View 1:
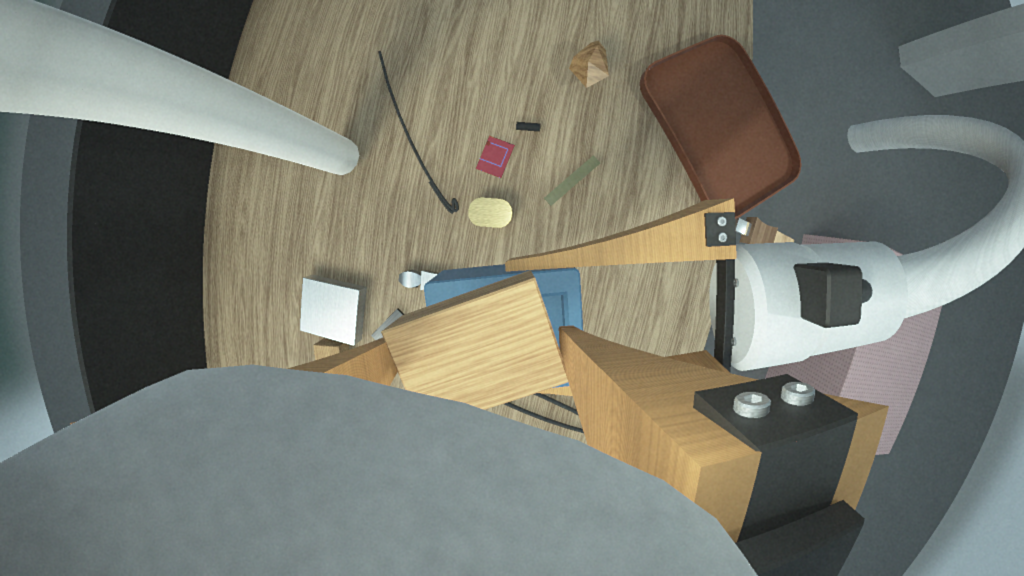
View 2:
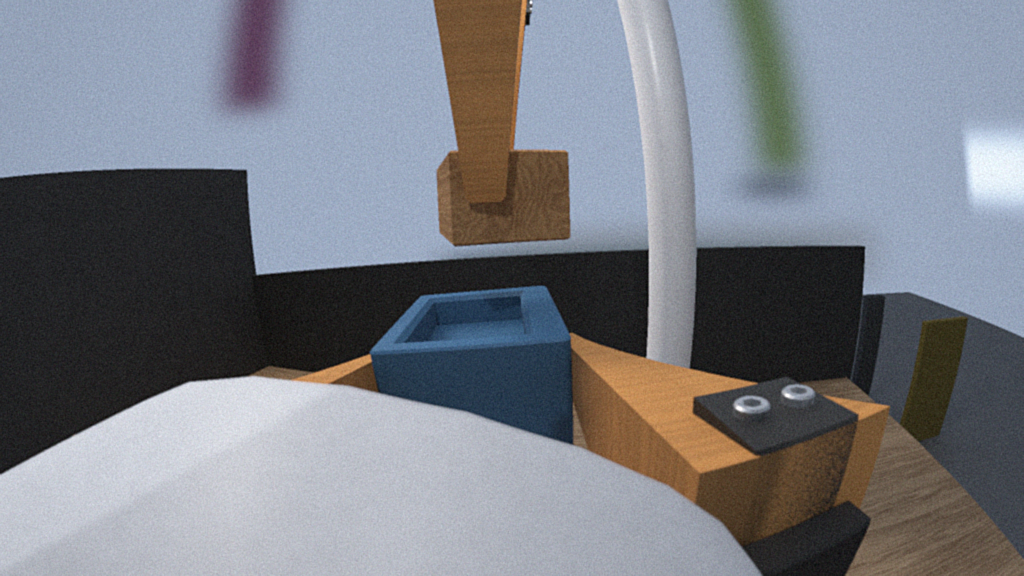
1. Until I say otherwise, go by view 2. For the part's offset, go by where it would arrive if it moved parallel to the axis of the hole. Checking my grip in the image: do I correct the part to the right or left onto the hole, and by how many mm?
Left, 12.8 mm
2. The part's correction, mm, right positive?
-12.8 mm
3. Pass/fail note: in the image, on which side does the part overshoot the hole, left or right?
Right
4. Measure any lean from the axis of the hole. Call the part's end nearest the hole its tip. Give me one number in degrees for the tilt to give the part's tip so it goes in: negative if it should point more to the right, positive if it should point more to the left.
-3°
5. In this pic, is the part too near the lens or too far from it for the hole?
Too far
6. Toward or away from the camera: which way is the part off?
Away from the camera
